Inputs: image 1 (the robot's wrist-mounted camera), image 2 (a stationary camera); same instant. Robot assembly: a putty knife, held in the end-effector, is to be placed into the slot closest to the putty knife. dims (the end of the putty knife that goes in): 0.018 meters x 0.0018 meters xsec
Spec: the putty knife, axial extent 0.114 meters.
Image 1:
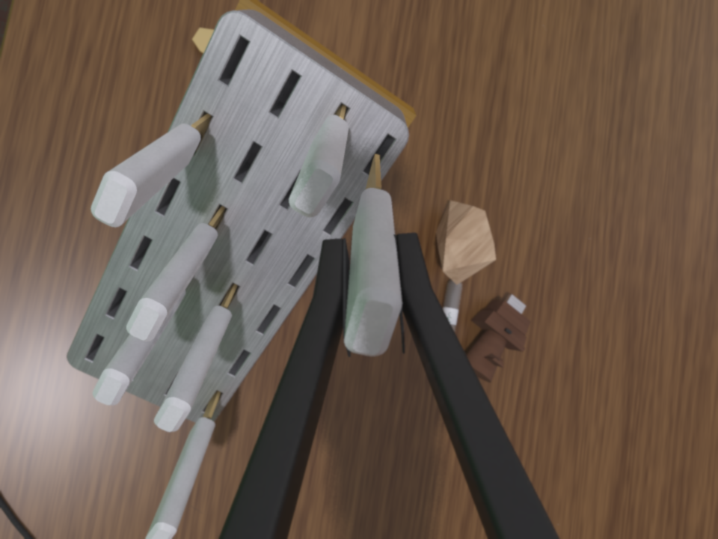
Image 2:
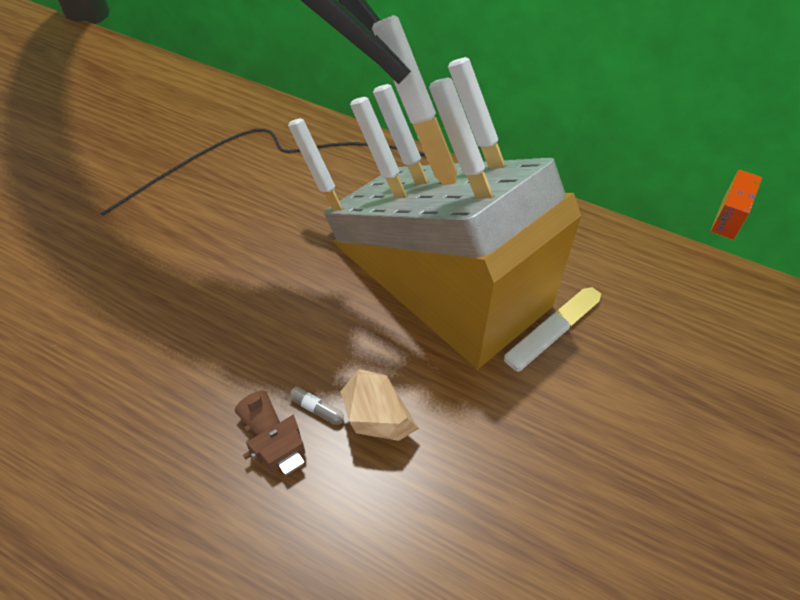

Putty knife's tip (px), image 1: (371, 170)
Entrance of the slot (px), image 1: (378, 155)
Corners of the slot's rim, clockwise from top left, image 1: (387, 134), (395, 139), (370, 176), (362, 171)
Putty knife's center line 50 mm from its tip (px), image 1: (371, 215)
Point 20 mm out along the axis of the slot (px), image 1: (379, 168)
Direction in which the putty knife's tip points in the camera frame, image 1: [0.02, -0.47, 0.88]
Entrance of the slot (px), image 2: (459, 213)
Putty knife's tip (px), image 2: (449, 184)
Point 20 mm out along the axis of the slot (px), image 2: (449, 187)
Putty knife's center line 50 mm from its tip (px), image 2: (422, 116)
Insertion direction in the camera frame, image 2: [0.39, 0.83, 0.39]
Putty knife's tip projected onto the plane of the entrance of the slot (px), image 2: (460, 211)
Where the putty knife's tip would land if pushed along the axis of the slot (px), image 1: (371, 156)

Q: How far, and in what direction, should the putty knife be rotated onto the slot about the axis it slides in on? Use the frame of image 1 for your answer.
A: 19 degrees clockwise

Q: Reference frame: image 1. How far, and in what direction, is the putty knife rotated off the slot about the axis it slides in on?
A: 19 degrees counterclockwise

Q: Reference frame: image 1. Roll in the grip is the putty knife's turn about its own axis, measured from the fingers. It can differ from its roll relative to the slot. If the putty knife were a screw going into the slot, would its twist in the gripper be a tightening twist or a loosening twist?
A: It would be a tightening twist of 19 degrees.

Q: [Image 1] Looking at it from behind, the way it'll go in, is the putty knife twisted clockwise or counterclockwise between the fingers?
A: clockwise

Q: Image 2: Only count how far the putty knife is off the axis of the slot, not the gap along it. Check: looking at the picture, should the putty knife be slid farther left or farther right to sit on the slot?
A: Farther left

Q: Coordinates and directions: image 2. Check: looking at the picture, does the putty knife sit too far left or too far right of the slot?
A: Too far right
